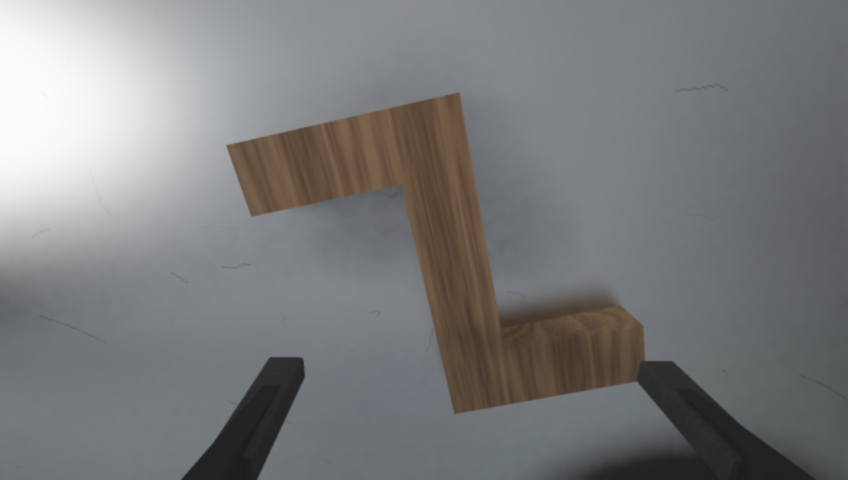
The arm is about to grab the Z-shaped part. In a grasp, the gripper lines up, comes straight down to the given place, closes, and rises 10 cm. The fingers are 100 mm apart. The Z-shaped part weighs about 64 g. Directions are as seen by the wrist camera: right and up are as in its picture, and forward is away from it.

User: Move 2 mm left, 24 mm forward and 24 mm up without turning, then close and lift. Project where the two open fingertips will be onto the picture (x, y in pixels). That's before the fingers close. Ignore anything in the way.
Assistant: [320, 278] and [595, 281]

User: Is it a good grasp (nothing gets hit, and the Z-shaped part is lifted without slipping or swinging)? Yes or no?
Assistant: No
